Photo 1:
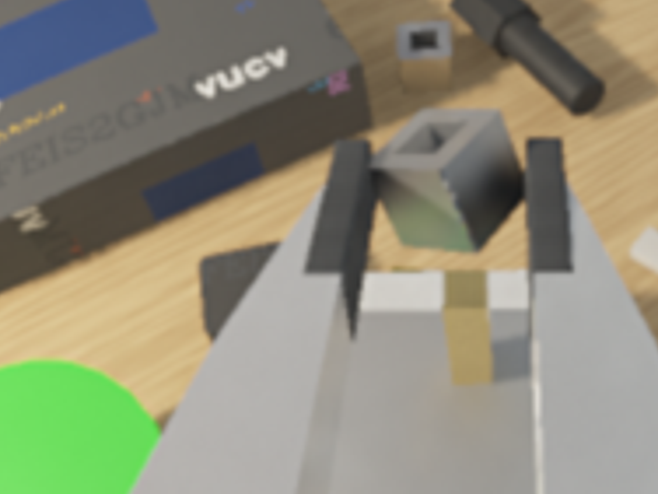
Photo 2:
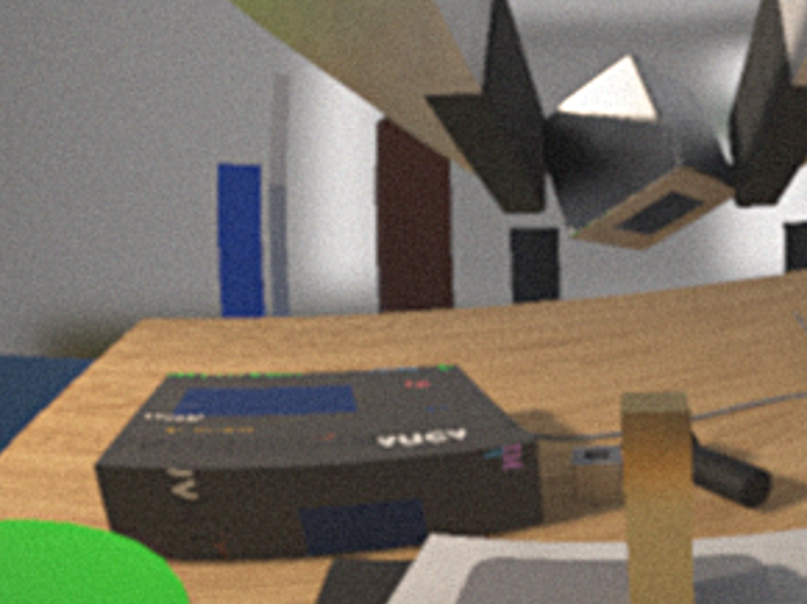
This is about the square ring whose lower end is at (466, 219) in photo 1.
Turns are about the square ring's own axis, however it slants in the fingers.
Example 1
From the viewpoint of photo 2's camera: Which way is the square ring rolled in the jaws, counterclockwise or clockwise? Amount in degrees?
34° counterclockwise
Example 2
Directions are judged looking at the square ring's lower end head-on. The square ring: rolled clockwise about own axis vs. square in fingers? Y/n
No
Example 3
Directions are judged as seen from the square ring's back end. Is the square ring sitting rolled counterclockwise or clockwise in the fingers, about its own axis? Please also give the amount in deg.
34° clockwise
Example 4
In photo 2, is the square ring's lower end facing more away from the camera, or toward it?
Toward
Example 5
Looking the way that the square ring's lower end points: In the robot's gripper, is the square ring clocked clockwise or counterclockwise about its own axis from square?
Clockwise
